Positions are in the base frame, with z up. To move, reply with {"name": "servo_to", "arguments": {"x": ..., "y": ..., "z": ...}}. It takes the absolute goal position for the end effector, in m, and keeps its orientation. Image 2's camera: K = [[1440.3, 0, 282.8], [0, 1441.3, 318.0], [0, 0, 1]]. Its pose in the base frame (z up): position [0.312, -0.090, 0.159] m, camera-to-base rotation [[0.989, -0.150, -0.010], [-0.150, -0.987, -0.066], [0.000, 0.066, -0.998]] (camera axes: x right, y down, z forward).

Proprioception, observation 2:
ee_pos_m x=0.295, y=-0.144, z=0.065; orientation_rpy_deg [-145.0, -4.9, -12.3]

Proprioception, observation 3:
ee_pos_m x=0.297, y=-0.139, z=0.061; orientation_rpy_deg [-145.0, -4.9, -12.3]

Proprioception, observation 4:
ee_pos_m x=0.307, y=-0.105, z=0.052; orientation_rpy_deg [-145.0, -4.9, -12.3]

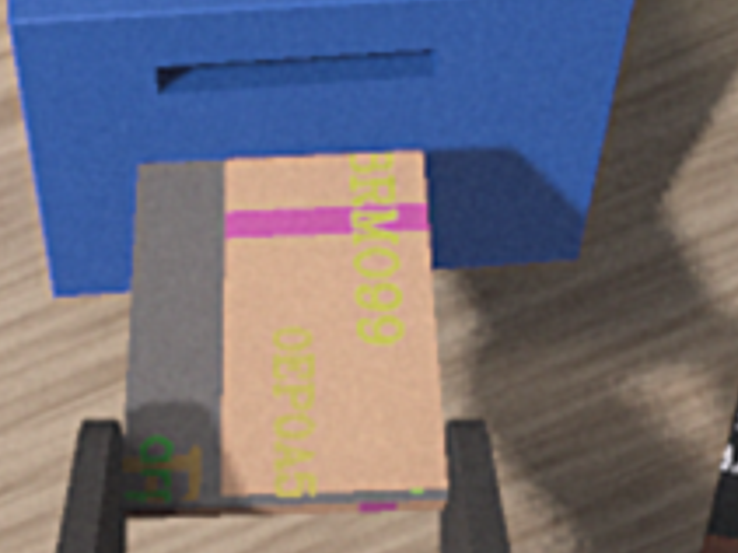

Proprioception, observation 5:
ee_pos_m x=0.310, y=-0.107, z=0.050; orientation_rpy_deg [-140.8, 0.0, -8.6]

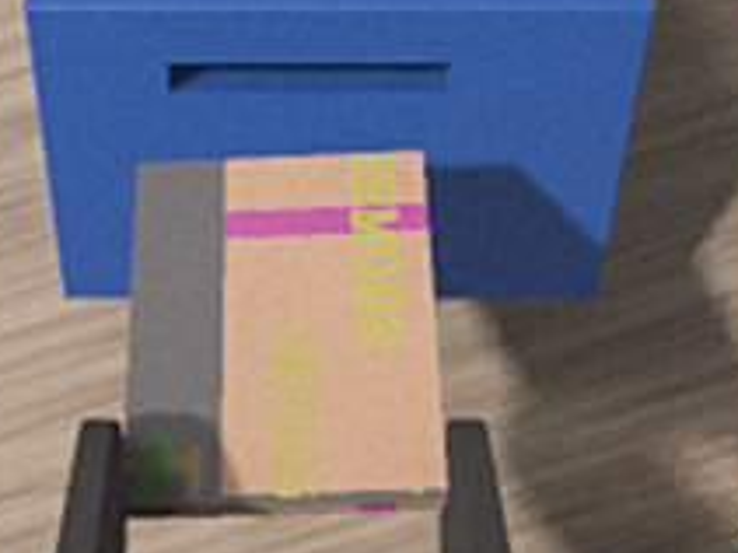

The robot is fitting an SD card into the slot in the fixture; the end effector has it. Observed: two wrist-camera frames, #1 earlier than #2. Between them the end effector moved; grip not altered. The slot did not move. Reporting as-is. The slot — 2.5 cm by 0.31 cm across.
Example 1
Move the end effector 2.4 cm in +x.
{"name": "servo_to", "arguments": {"x": 0.334, "y": -0.107, "z": 0.050}}
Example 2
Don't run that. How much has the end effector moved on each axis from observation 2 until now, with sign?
x=0.015, y=0.037, z=-0.015
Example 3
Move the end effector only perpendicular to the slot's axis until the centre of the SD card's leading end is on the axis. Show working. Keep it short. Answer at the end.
Now at x=0.310, y=-0.107, z=0.050
Move by x=0.003, y=0.002, z=0.002
x: 0.310 + 0.003 = 0.313
y: -0.107 + 0.002 = -0.105
z: 0.050 + 0.002 = 0.052
Answer: {"name": "servo_to", "arguments": {"x": 0.313, "y": -0.105, "z": 0.052}}
